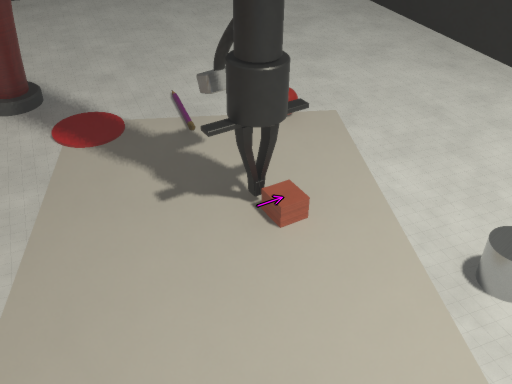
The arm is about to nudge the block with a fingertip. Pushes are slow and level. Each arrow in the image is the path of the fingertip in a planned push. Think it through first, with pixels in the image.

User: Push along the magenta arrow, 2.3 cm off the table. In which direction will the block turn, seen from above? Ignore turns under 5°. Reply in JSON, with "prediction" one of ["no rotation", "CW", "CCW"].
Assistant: Center of mass: [284, 203]
Path: [257, 205] to [282, 197]
The line of the push goes through the center of mass.
That leaves almost no lever to turn it.
Answer: {"prediction": "no rotation"}
